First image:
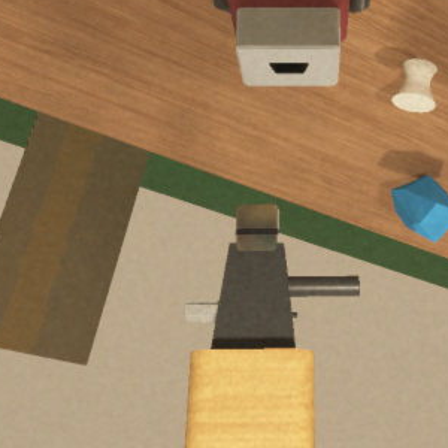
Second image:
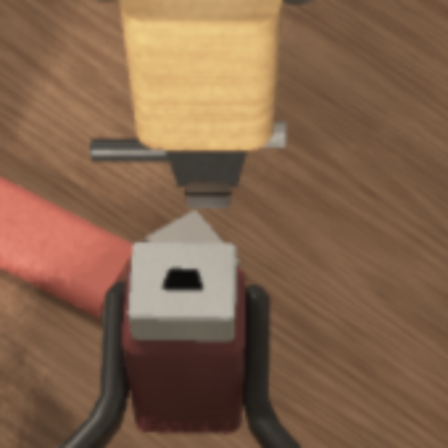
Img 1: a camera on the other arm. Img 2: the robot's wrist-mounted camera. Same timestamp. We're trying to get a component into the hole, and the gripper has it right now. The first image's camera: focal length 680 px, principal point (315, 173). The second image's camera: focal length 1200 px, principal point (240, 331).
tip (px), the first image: (258, 207)
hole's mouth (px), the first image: (289, 68)
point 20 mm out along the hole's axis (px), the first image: (287, 195)
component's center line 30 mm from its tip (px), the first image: (252, 438)
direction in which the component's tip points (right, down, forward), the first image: [0.00, -0.92, 0.39]
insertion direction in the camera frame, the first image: [0.00, -0.95, 0.31]
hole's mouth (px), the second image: (183, 279)
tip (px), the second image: (208, 197)
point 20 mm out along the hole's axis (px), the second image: (178, 199)
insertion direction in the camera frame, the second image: [-0.01, 0.47, 0.88]
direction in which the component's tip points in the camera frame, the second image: [-0.01, 0.40, 0.92]
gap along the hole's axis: 22 mm
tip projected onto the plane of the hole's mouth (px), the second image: (210, 286)
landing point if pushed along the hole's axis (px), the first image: (262, 65)
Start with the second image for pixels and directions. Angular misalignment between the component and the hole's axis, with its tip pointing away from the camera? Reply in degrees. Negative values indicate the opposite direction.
5
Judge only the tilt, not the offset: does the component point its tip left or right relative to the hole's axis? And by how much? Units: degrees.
right, 1 degree
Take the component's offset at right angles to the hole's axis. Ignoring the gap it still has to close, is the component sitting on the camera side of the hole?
Yes
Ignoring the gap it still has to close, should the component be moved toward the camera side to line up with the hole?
No
